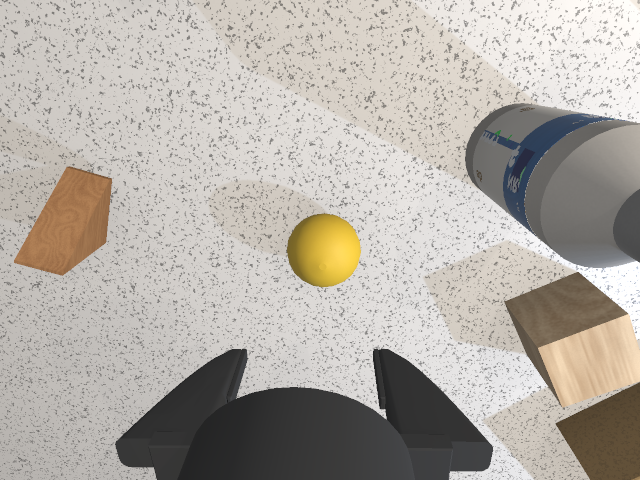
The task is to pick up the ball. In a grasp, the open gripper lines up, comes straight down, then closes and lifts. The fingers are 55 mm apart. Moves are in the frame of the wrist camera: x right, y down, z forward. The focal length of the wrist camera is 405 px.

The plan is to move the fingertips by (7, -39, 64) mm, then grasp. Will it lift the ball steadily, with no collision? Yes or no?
Yes

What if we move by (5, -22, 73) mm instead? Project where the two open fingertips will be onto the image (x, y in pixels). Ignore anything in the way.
(277, 285) and (366, 284)

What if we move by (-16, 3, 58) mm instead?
(238, 330) and (332, 330)

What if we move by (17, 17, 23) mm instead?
(290, 374) and (401, 374)

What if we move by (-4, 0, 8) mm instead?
(242, 348) and (362, 348)

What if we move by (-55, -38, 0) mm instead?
(122, 267) and (246, 266)

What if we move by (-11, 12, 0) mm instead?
(222, 380) and (348, 381)

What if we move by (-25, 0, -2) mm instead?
(190, 354) and (316, 354)
